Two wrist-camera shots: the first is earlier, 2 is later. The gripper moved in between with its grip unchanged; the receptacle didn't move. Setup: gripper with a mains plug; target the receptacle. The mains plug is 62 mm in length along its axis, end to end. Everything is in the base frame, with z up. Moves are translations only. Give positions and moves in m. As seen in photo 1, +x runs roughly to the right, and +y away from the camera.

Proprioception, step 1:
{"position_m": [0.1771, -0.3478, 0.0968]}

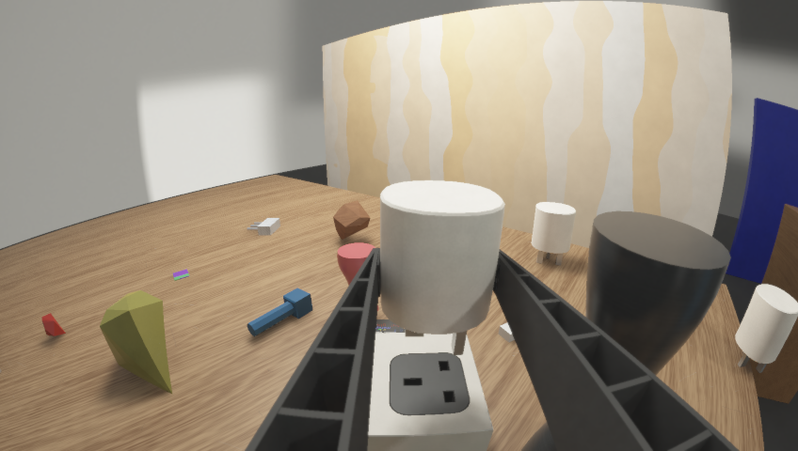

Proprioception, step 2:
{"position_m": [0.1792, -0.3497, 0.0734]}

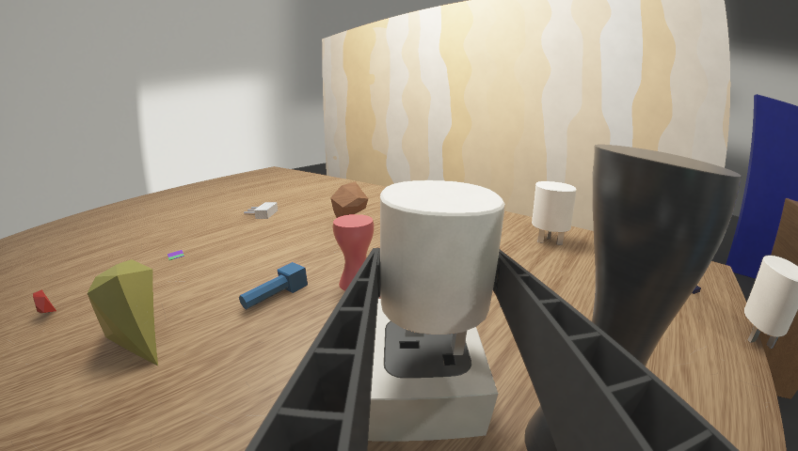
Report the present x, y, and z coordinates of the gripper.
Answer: [0.1792, -0.3497, 0.0734]
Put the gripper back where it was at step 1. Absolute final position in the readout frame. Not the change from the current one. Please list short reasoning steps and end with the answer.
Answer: Now at [0.1792, -0.3497, 0.0734]
Move by [-0.0021, 0.0019, 0.0234]
x: 0.1792 - 0.0021 = 0.1771
y: -0.3497 + 0.0019 = -0.3478
z: 0.0734 + 0.0234 = 0.0968
=> [0.1771, -0.3478, 0.0968]
